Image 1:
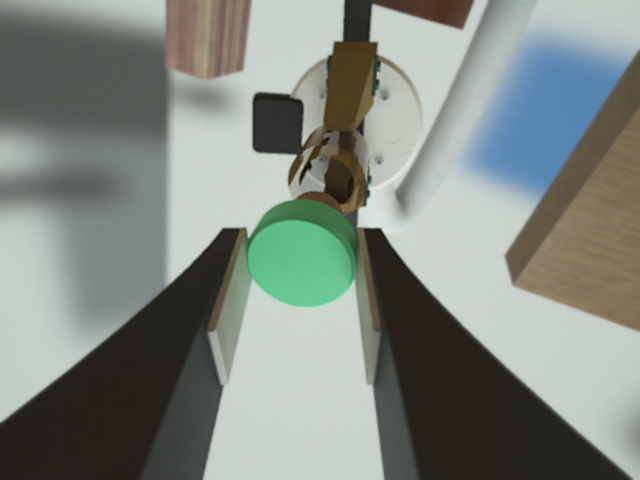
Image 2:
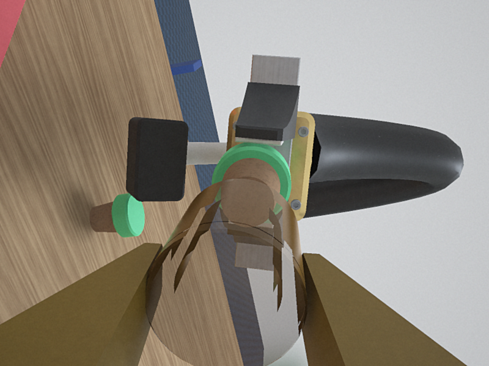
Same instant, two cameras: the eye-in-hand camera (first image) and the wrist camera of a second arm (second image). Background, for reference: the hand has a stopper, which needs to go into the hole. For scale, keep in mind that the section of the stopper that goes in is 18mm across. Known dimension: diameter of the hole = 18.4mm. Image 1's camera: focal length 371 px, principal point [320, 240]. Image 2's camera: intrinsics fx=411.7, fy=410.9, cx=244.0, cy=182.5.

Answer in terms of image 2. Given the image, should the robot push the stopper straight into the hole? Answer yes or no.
Yes. It's lined up and straight, so guide it straight in.
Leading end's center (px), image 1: [316, 215]
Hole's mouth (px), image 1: [326, 184]
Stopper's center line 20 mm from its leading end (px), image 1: [302, 254]
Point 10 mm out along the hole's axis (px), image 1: [321, 196]
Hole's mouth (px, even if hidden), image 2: [240, 234]
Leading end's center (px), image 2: [247, 202]
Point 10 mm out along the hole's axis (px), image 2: [243, 218]
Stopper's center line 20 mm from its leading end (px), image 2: [251, 182]
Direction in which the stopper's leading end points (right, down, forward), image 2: [-0.08, 0.28, -0.96]
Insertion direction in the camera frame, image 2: [-0.08, 0.28, -0.96]
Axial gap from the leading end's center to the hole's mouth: 22.7 mm
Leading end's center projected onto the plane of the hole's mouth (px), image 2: [240, 235]
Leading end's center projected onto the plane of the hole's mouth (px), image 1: [326, 184]
